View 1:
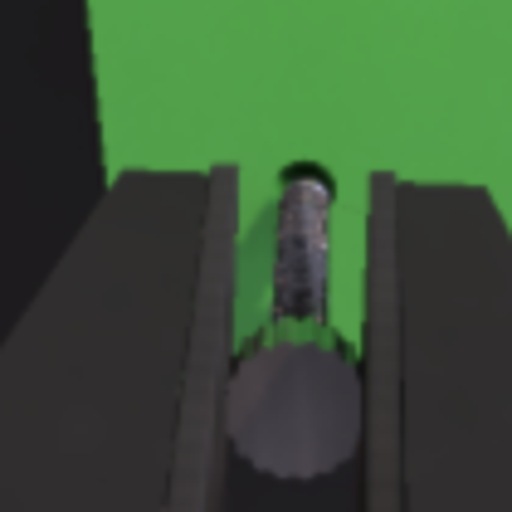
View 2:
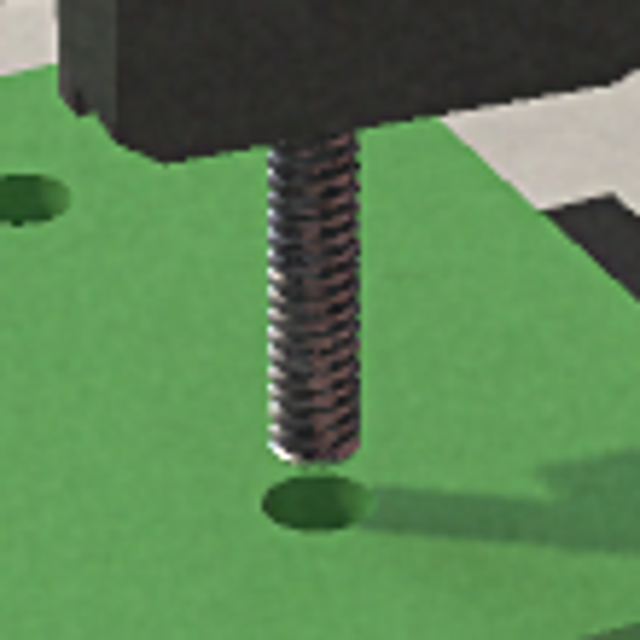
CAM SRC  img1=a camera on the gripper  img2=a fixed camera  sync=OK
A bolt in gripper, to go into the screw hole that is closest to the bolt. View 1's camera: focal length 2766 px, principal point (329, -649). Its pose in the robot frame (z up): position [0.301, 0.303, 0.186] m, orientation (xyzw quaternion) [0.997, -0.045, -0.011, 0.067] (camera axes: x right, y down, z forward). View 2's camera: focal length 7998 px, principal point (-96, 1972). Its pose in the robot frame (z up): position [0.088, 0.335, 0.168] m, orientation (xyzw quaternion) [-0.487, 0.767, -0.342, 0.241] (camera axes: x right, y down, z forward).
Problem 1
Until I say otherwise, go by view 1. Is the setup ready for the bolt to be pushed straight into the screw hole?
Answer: Yes. It's lined up and straight, so slide it straight in.
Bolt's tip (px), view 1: (303, 203)
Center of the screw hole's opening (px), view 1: (304, 190)
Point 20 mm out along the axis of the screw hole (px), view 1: (295, 363)
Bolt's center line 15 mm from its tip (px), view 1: (299, 332)
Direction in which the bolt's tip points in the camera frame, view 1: [0.01, -0.13, 0.99]
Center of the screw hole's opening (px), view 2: (318, 502)
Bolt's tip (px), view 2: (315, 447)
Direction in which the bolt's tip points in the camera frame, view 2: [0.04, 0.76, 0.64]
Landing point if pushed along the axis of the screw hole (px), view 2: (315, 503)
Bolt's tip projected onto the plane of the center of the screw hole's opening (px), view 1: (304, 188)
